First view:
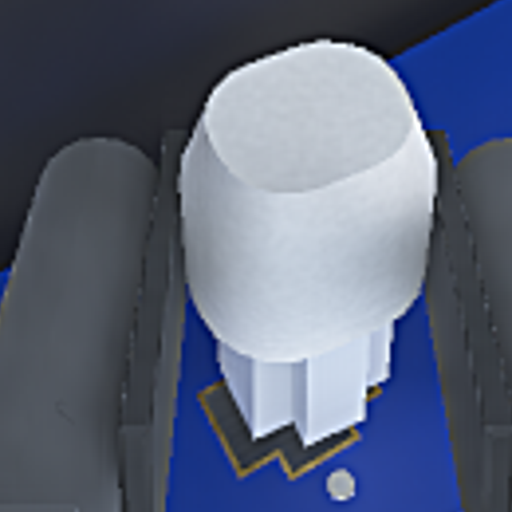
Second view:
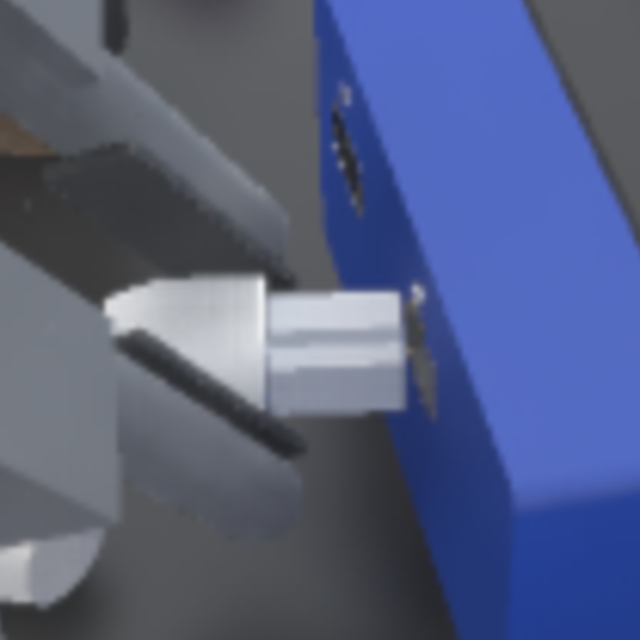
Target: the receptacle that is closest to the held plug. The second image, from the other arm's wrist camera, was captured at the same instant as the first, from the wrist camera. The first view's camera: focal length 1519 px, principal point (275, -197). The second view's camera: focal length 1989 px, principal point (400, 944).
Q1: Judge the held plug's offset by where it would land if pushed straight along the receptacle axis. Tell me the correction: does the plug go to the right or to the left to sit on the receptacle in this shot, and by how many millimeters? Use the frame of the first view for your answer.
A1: To the left, 1.6 millimeters
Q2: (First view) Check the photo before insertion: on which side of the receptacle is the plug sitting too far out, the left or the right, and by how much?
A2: The right, 1.6 mm
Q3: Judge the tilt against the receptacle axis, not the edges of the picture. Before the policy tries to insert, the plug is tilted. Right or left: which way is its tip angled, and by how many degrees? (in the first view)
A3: Left, 9 degrees
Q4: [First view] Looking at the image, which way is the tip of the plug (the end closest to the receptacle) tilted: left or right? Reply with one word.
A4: left
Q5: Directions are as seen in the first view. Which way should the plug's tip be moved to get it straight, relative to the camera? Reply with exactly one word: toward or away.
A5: away
